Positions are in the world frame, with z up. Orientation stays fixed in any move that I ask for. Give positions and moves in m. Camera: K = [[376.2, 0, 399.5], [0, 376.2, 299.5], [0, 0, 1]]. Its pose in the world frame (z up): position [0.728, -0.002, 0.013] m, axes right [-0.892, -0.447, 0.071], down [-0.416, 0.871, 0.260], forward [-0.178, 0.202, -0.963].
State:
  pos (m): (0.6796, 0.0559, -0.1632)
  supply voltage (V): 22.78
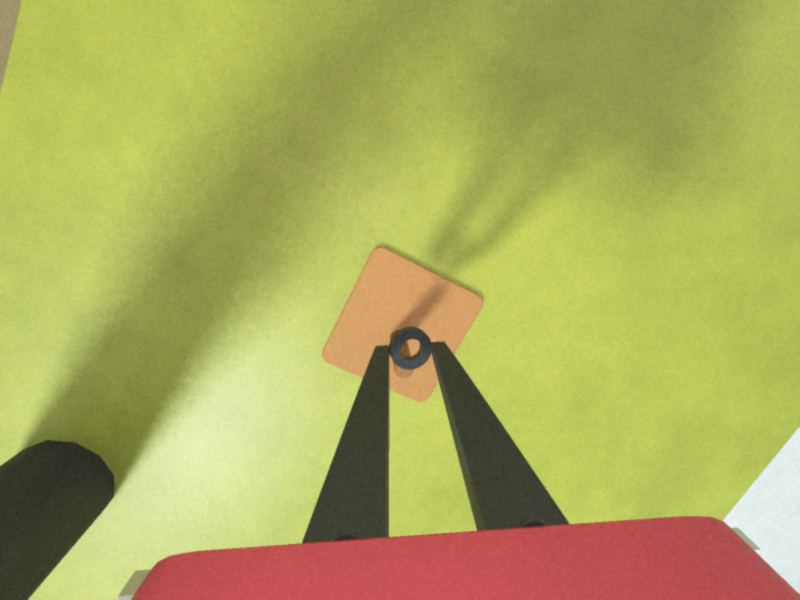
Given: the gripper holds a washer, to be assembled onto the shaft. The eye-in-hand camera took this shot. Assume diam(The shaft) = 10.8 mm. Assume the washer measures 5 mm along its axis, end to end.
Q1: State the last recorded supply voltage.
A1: 22.78 V
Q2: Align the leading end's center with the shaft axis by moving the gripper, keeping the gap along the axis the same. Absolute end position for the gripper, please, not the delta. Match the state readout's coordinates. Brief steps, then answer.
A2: Now at (0.6796, 0.0559, -0.1632)
Move by (-0.0046, 0.0143, 0.0000)
x: 0.6796 - 0.0046 = 0.6750
y: 0.0559 + 0.0143 = 0.0702
z: -0.1632 + 0.0000 = -0.1632
Final answer: (0.6750, 0.0702, -0.1632)
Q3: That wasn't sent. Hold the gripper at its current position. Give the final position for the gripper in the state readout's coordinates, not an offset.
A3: (0.6796, 0.0559, -0.1632)
